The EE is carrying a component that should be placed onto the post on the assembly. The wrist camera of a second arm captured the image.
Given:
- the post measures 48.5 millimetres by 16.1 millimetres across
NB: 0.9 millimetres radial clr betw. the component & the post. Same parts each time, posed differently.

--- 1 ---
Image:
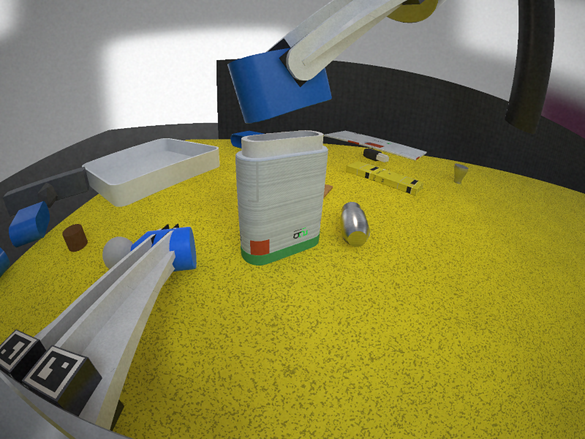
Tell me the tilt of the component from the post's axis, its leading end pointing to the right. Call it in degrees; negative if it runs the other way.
15.8
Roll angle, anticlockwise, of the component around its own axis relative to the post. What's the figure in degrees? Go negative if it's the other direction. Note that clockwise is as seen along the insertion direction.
0.7
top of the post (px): (284, 135)

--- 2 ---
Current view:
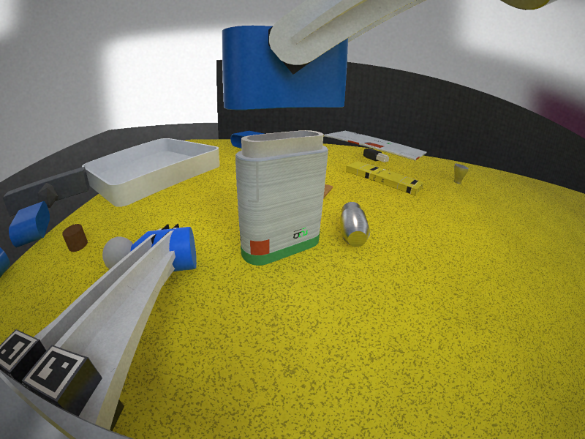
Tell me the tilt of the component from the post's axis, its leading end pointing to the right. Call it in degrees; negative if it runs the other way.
0.7
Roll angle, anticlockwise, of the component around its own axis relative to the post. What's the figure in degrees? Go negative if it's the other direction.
-11.2
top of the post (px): (284, 135)

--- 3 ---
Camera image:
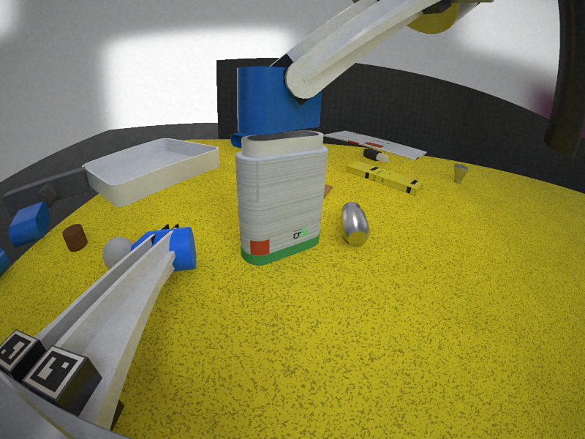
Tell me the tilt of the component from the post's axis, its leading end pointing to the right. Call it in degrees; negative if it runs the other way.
-0.2
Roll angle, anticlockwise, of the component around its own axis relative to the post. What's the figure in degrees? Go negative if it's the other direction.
14.6
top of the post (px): (284, 135)

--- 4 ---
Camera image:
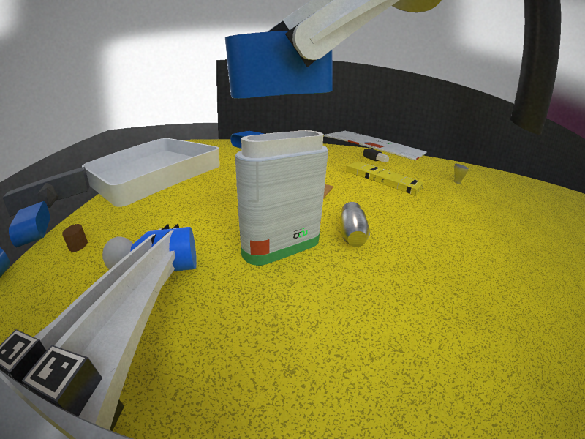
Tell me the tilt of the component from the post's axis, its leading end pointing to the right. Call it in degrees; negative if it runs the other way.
4.3
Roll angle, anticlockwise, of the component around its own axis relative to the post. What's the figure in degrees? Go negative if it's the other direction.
-24.5
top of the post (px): (284, 135)

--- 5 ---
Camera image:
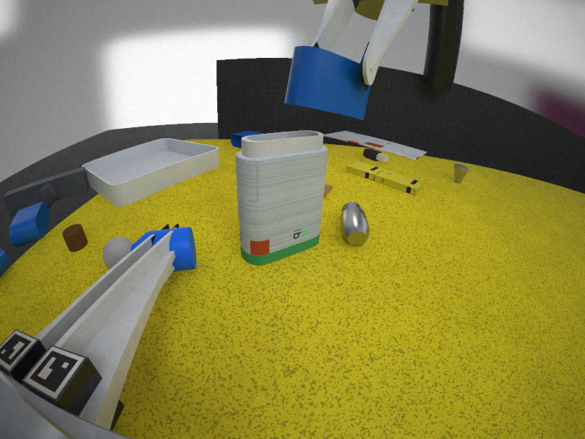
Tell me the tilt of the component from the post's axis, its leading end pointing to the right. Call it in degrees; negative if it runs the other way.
-7.5
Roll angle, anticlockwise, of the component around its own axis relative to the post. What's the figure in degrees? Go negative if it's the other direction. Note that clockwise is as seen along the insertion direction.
-1.9
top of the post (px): (284, 135)

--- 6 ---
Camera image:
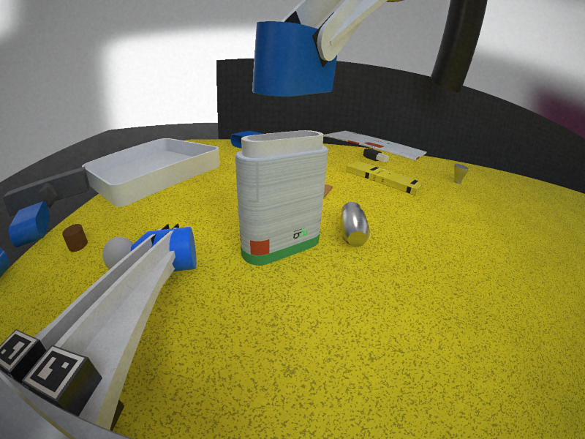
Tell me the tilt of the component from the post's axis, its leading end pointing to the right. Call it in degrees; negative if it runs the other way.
-3.4
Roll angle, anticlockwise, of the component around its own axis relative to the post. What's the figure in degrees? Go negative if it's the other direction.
21.8
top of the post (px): (284, 135)

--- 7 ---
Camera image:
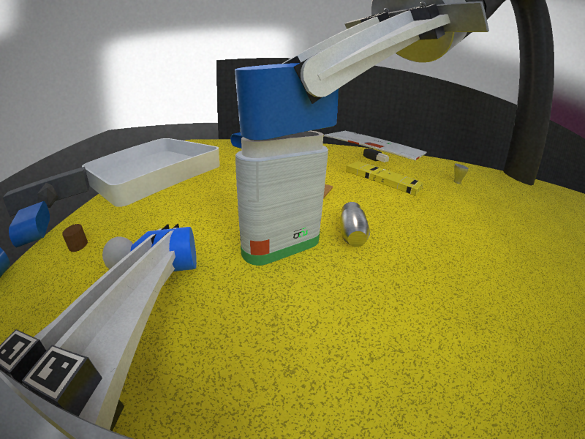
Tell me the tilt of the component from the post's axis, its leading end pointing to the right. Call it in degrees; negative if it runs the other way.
2.8
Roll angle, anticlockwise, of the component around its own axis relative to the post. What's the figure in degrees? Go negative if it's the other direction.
-1.9
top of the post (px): (284, 135)

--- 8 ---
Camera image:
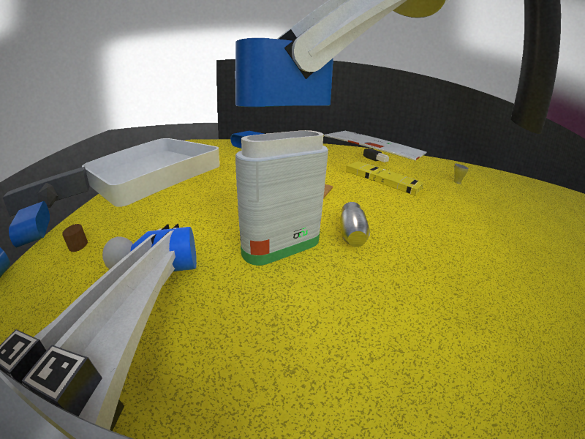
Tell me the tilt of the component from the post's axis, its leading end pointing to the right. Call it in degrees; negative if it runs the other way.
0.0
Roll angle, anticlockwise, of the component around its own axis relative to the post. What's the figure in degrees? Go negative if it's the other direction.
0.0
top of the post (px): (284, 135)
